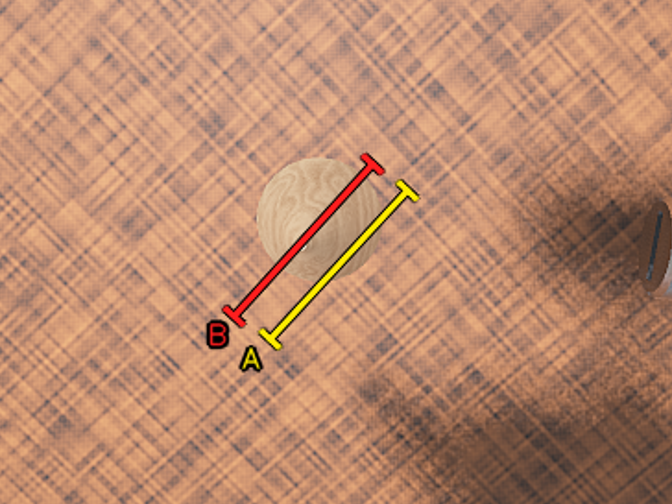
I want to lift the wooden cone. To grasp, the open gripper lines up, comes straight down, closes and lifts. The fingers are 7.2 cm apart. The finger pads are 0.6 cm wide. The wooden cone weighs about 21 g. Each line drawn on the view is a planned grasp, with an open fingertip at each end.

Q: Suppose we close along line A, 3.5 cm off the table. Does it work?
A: No.
